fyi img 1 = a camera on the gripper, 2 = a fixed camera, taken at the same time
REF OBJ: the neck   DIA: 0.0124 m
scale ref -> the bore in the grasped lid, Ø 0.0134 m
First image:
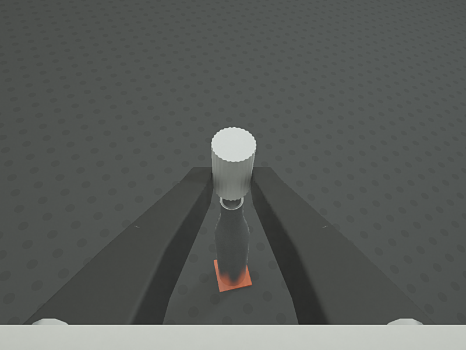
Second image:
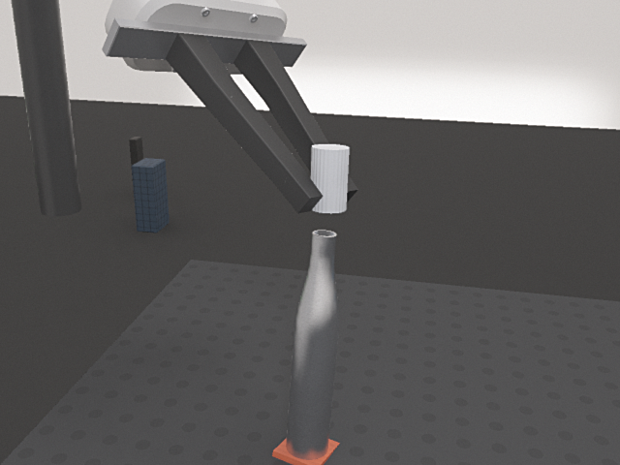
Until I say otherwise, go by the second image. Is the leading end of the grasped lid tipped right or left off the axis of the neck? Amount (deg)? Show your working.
Leading end at x=327, y=208
30 mm back along its center line: x=330, y=148
If it were straight, that would be at x=332, y=148
The difference has a component of 2.4 px left
At about 2.08 px/mm, that's 2.4 / 2.08 = 1.2 mm
Its back end leans asin(1.2 / 30) = 2° that way, so its leading end points right
Final answer: Right, 2°

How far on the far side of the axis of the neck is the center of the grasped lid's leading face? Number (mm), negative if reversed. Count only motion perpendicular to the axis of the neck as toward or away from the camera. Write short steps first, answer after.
The second image: leading end at x=327, y=208, neck at x=324, y=233
The first image: leading end at x=231, y=184, neck at x=231, y=199
Let g be the gap along the axis, d the offset away from the second image's camera, and s the offset to the right in the second image
s ≈ 0.7 mm
In the second image it looks 12.3 mm out along the axis: 0.96 g + 0.27 d = 12.3
In the first image it looks -0.1 mm across the axis (right is positive): -0.79 d - 0.62 s = -0.1
Solving: g = 12.9 mm, d = -0.4 mm
Final answer: -0.4
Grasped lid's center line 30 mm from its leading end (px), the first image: x=233, y=144
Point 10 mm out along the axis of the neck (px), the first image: x=231, y=188
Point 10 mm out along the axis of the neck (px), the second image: x=326, y=213
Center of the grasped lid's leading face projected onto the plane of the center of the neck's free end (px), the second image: x=325, y=233
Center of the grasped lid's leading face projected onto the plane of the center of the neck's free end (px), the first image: x=231, y=197

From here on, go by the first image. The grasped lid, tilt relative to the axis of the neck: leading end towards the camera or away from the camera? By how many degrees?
Away, 1°

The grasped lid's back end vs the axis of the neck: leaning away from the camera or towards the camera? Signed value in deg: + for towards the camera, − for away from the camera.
1
